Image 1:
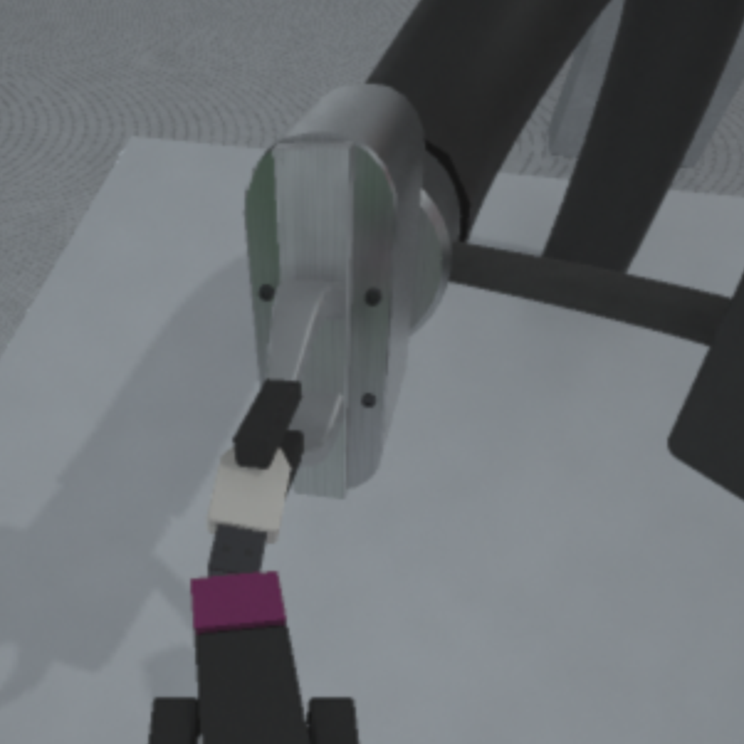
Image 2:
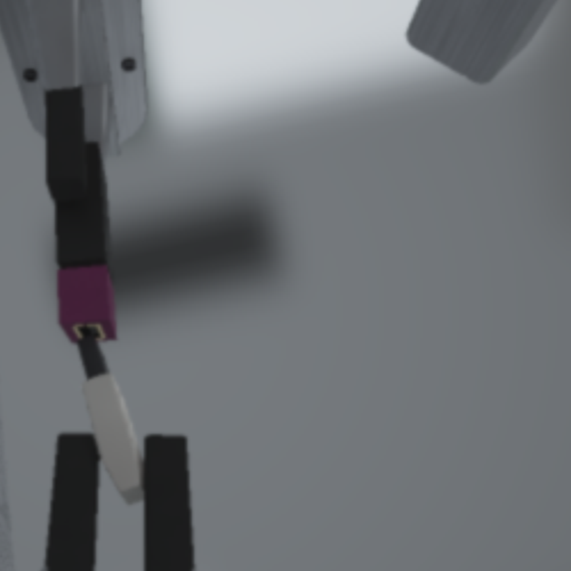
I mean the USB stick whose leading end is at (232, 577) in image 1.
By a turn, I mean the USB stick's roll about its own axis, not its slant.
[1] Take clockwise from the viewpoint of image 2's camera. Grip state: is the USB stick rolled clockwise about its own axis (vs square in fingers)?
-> no
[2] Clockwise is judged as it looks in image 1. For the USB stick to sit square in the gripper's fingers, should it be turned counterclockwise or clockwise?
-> counterclockwise
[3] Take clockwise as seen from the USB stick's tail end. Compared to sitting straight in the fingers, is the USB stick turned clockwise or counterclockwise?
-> counterclockwise
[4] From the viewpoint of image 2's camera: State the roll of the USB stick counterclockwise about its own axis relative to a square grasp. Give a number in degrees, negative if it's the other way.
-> 11
